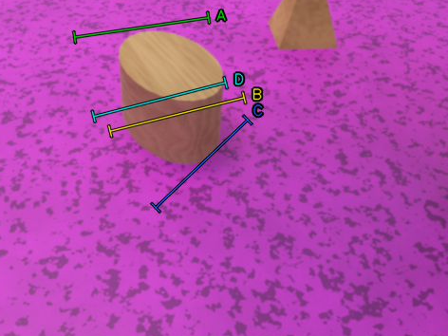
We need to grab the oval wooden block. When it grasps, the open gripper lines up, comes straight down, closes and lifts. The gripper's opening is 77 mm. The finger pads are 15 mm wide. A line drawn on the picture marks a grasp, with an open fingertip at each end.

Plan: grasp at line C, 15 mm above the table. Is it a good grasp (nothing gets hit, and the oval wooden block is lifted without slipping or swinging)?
No
